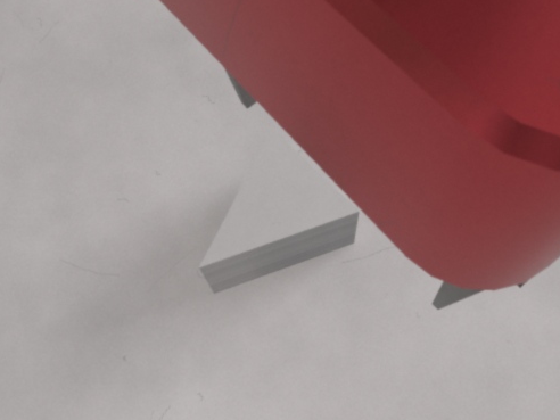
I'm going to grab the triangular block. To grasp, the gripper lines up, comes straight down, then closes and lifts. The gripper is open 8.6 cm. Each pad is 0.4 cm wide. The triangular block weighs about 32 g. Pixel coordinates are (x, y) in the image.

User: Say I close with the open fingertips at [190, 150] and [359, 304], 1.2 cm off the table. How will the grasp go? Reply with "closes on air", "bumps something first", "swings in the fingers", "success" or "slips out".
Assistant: success
